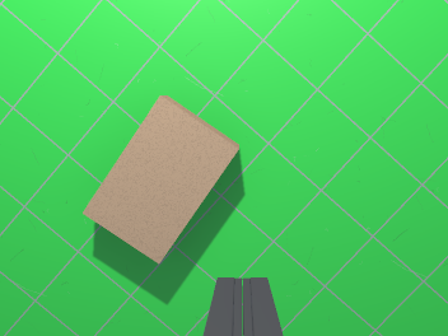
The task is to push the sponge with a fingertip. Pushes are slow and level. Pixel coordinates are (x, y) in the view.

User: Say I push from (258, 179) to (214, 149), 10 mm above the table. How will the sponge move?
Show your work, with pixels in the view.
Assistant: In the view, it goes mostly left.
The center of mass is at (163, 177).
The push's line passes above the center of mass.
Pushing left, above the center of mass, turns it counterclockwise.
Answer: It slides, and turns counterclockwise by about 20° (seen from above).
